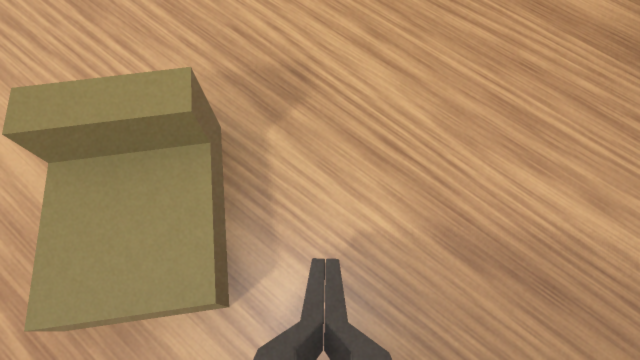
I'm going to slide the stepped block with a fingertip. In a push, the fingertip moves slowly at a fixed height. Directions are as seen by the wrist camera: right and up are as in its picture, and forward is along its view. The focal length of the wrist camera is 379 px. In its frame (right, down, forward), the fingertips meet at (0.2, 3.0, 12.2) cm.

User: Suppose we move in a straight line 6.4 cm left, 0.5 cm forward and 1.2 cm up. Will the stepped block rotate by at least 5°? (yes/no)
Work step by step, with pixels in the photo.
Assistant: The push goes from (325, 273) to (136, 234).
In the photo, it goes mostly left.
The center of mass is at (134, 192).
The push's line passes below the center of mass.
Pushing left, below the center of mass, turns it clockwise.
Answer: yes
